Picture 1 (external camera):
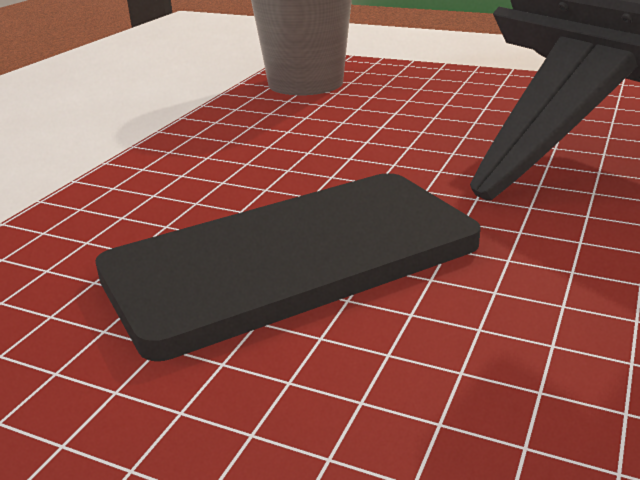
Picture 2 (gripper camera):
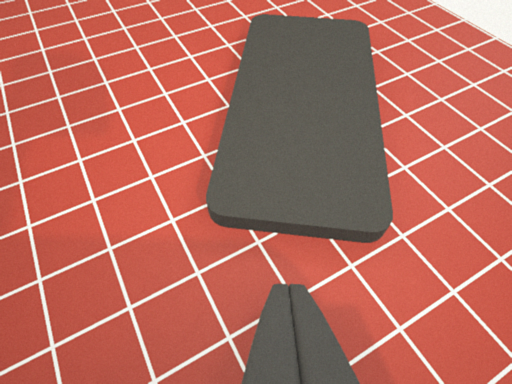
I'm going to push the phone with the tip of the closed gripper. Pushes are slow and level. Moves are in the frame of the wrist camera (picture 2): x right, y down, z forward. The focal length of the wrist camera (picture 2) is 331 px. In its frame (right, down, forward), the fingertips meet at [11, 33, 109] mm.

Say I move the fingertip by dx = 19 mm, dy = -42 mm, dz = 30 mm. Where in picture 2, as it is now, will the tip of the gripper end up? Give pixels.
[327, 168]

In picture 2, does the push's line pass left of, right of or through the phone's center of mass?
Right of it

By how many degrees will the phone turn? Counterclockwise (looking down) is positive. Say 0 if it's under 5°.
7
